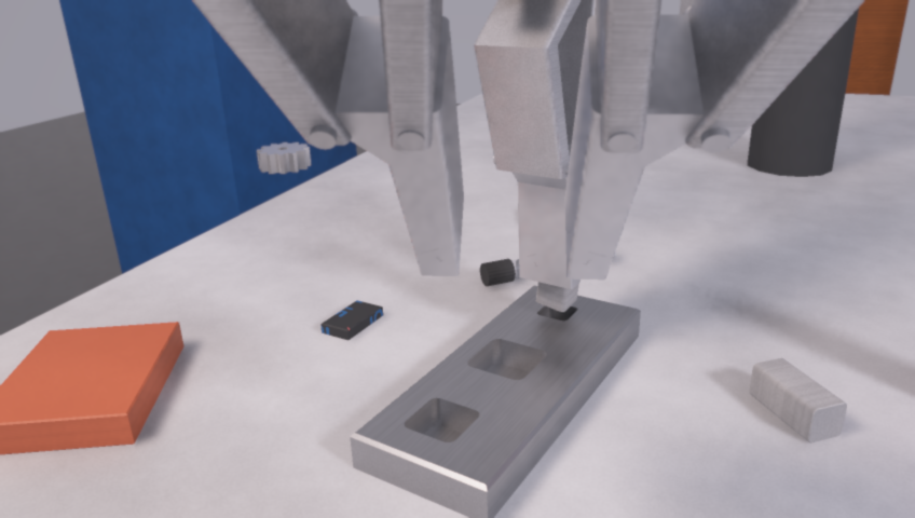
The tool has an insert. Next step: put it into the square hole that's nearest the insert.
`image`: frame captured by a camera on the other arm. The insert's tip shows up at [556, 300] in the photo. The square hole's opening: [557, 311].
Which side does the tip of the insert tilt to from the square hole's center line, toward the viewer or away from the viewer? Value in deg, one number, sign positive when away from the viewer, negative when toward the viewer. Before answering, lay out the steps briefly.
Tip at [556, 300]
10 mm back along its center line: [559, 280]
If it were straight, that would be at [556, 278]
The difference has a component of 1.3 px toward the viewer
At about 0.99 px/mm, that's 1.3 / 0.99 = 1.3 mm
Its top leans asin(1.3 / 10) = 7° that way, so its tip points away from the viewer
Answer: 7
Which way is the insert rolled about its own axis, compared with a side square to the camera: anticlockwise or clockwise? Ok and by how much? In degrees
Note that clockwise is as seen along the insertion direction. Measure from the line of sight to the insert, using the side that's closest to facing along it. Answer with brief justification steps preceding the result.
Across its tip, its midline runs from [541, 294] to [571, 305]
Square to the camera, that would run from [540, 297] to [572, 302]
So it's rolled about 22° clockwise
Answer: Clockwise, 22°
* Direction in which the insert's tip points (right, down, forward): [-0.04, 0.86, 0.52]
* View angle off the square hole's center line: 63°
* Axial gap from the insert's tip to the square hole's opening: 5.7 mm
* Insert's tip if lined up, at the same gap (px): [557, 299]
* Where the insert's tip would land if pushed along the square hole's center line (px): [556, 312]
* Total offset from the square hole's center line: 1.1 mm
